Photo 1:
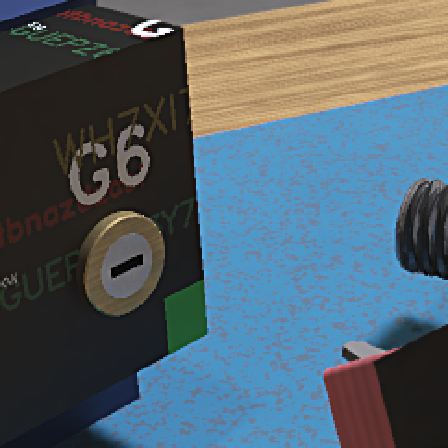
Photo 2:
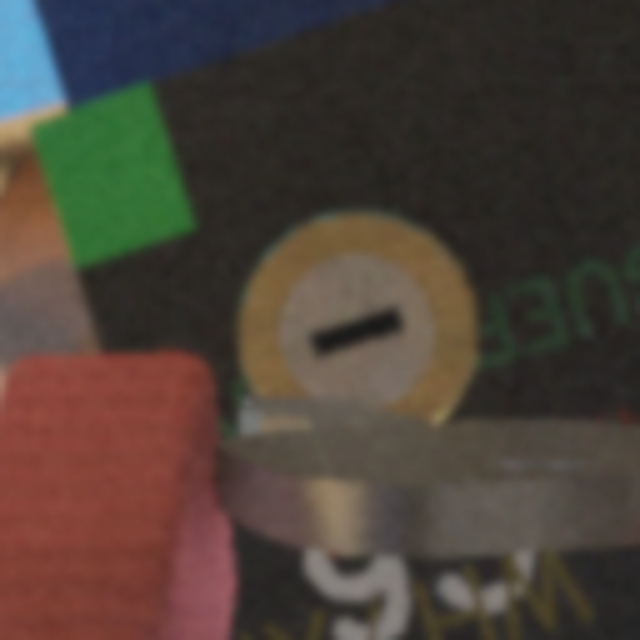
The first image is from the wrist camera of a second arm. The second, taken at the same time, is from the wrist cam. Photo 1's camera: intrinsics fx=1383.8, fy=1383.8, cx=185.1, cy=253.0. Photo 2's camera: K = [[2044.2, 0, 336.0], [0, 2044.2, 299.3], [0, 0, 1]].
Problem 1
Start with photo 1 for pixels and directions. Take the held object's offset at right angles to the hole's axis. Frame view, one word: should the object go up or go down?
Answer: down

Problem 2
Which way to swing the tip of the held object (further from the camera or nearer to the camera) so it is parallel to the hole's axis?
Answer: Nearer

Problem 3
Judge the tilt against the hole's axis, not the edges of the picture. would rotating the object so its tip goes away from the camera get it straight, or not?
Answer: no

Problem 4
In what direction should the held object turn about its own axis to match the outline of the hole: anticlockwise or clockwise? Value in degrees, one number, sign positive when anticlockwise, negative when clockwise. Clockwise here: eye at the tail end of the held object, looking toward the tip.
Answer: 17
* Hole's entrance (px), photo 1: [126, 266]
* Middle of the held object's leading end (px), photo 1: [356, 346]
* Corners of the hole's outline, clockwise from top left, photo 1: [110, 268], [141, 253], [142, 263], [111, 278]
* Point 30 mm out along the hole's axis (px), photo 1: [227, 310]
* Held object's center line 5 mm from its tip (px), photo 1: [368, 355]
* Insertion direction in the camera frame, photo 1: [-0.68, -0.28, 0.68]
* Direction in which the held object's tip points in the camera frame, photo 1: [-0.32, -0.25, 0.92]
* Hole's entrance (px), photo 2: [357, 332]
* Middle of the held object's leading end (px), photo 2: [263, 413]
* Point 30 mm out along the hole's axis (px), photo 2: [320, 341]
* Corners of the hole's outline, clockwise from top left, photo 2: [307, 333], [398, 304], [406, 330], [316, 359]
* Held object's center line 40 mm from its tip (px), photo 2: [541, 499]
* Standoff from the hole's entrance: 61.7 mm
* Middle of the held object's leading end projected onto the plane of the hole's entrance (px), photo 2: [357, 370]
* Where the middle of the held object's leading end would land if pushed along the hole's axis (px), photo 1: [129, 250]

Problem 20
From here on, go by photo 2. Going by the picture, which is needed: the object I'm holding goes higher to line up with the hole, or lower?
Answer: higher
